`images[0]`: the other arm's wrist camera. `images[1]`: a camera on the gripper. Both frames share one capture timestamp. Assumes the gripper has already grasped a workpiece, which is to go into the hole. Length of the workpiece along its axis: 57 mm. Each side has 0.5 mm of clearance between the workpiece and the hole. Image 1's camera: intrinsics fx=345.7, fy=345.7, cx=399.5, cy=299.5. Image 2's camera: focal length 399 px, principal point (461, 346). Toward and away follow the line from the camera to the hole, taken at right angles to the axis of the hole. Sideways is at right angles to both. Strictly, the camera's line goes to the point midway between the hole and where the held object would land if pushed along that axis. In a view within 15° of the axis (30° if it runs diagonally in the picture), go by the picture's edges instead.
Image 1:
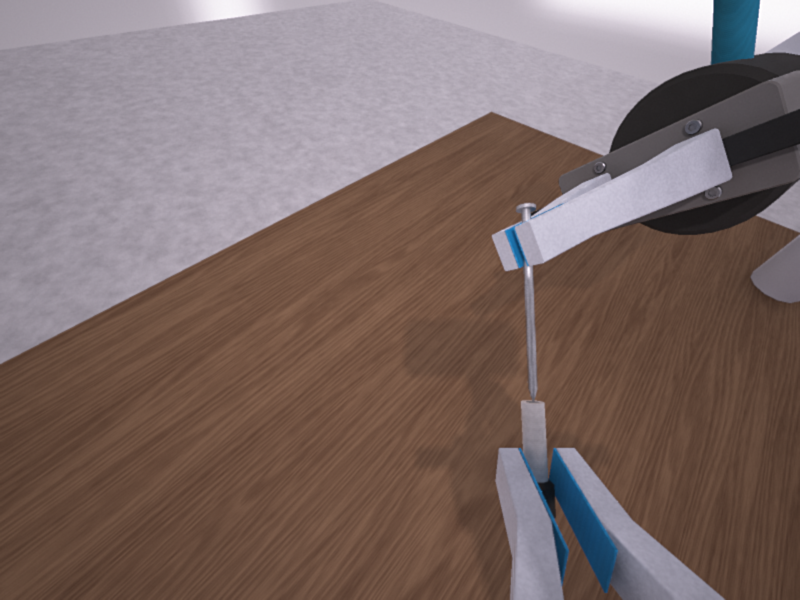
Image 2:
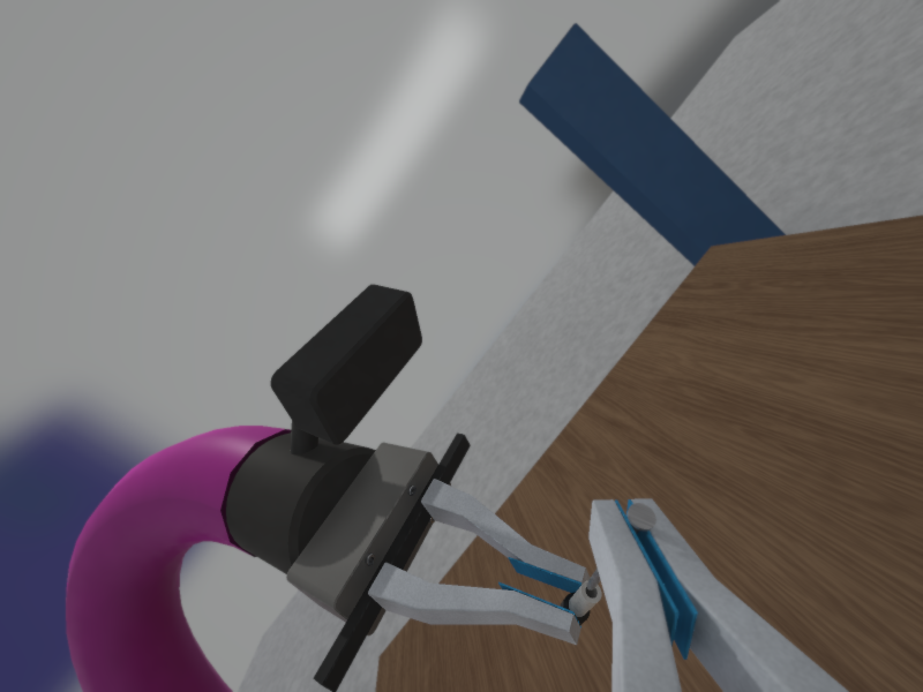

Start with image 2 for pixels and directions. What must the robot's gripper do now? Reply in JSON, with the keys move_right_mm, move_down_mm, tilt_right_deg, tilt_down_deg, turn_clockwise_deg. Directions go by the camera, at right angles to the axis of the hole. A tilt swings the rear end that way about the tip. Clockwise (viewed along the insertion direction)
{"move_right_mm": 0.9, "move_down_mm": 0.7, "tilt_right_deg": 1, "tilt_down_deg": 1, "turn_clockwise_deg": 0}
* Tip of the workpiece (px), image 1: (533, 402)
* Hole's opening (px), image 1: (532, 402)
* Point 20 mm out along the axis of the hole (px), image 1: (529, 332)
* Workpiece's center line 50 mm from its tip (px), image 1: (526, 230)
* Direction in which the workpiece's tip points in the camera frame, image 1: [0.00, 1.00, -0.10]
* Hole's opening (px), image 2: (591, 591)
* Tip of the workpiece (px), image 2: (588, 588)
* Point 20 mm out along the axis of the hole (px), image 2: (608, 573)
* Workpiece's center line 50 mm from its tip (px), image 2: (632, 528)
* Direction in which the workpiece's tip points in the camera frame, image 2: [0.02, 0.71, 0.71]
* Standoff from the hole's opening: 0 mm
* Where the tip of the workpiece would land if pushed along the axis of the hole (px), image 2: (588, 589)
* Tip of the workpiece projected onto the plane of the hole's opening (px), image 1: (533, 402)
